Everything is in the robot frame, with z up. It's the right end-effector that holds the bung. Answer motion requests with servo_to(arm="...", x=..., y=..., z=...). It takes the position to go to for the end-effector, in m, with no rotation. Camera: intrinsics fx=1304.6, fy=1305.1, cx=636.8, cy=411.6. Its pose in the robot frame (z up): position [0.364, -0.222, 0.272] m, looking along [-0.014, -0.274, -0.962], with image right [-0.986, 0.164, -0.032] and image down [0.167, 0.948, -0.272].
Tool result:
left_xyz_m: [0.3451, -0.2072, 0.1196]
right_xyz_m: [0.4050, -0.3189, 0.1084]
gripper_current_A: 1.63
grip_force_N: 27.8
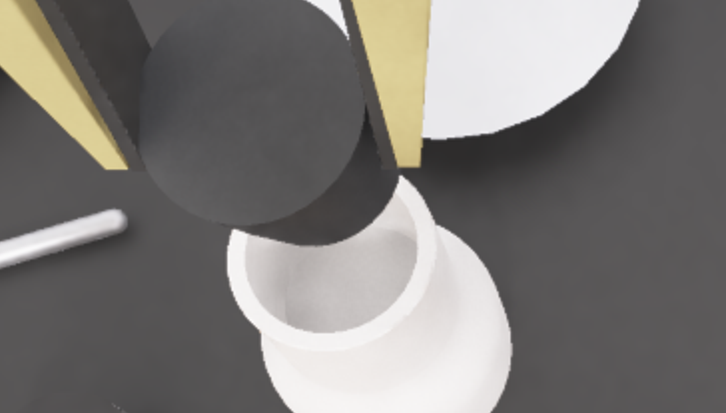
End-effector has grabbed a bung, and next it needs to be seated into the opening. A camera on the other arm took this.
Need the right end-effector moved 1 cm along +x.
servo_to(arm="right", x=0.4150, y=-0.3189, z=0.1084)
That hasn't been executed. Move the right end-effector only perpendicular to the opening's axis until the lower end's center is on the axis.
servo_to(arm="right", x=0.4118, y=-0.3200, z=0.1084)
